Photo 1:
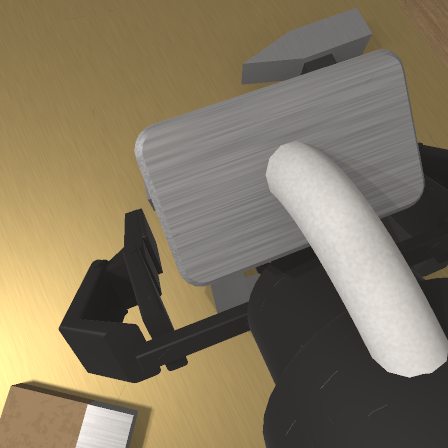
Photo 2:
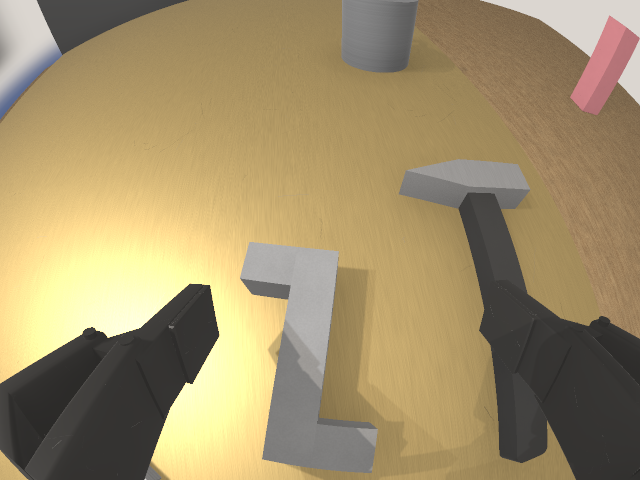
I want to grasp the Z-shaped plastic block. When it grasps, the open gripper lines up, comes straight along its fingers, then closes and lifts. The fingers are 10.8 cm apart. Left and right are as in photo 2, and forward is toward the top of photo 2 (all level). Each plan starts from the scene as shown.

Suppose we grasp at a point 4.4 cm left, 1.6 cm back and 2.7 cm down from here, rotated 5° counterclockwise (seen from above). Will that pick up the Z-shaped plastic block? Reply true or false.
true

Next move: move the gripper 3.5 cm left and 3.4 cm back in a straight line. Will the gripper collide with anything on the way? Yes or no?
No

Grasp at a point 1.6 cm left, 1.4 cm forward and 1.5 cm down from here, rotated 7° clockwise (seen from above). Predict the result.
It's held firmly, and lifts cleanly.

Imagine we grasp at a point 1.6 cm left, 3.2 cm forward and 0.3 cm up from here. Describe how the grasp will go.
The fingers miss it, and close on air.

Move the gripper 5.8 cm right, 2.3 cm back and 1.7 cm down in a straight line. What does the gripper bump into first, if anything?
The Z-shaped plastic block

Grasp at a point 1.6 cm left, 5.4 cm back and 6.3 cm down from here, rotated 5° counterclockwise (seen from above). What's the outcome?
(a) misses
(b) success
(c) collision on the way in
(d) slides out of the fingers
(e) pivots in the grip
c

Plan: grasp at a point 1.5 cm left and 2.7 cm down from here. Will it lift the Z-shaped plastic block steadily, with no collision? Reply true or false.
true

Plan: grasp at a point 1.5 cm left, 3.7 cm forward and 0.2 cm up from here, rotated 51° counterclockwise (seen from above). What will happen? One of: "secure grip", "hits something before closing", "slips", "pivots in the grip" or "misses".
misses
